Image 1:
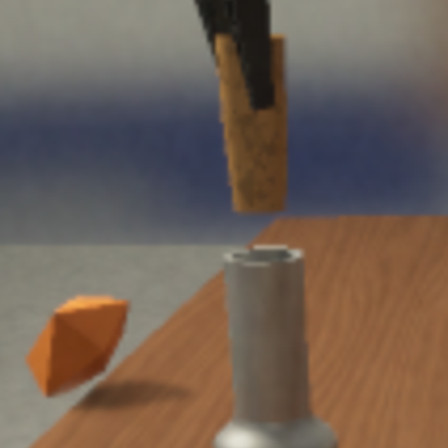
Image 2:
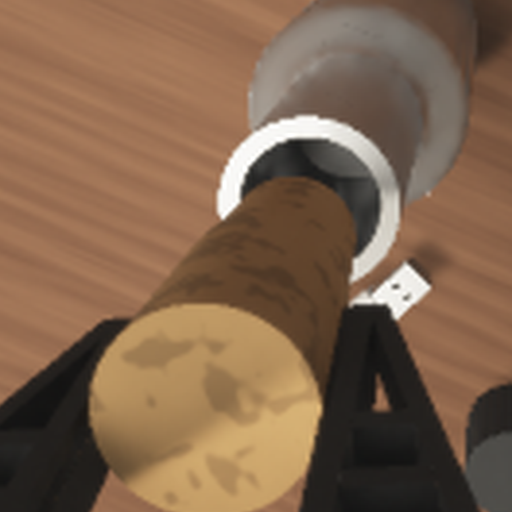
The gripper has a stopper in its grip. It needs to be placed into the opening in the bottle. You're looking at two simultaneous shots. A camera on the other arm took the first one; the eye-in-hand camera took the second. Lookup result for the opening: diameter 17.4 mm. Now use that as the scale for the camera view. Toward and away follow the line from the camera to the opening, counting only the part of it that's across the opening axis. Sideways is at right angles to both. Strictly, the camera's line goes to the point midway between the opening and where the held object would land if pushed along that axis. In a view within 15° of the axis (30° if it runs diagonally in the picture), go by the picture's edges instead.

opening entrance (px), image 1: [263, 255]
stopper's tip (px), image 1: [260, 209]
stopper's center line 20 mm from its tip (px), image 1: [255, 133]
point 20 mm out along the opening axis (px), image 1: [258, 181]
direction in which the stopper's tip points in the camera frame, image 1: [0.01, 0.93, 0.38]
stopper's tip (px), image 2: [293, 236]
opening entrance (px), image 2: [309, 205]
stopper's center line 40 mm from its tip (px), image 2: [217, 389]
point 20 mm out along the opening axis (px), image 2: [282, 259]
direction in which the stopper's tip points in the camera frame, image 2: [0.01, -0.19, 0.98]
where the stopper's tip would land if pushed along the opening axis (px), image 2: [309, 204]
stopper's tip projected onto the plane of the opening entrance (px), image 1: [263, 255]
